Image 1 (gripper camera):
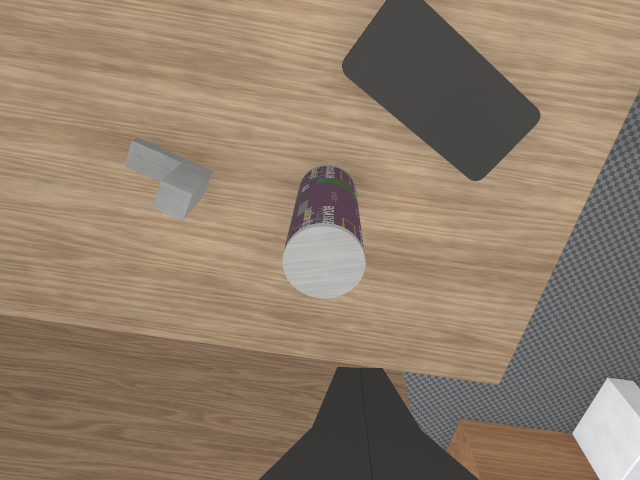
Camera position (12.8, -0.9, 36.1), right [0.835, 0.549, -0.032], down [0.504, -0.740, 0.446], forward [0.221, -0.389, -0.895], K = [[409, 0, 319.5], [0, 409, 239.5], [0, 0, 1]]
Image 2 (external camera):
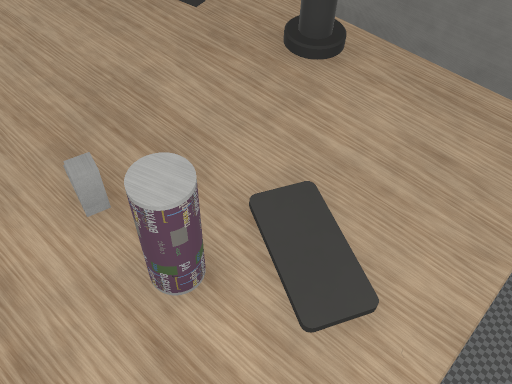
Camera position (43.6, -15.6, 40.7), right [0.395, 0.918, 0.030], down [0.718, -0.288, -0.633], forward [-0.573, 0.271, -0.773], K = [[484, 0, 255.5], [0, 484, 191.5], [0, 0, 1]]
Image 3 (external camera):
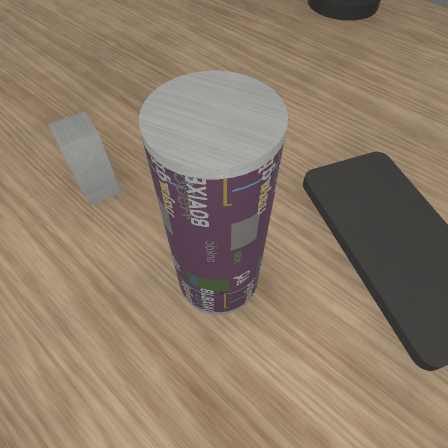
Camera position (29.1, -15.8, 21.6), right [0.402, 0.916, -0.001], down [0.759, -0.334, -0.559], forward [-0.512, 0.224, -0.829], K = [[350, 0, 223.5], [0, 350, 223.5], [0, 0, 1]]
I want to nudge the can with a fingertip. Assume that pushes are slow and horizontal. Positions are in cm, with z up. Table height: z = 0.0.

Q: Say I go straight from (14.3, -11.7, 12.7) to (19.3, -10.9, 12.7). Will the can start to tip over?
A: Yes.
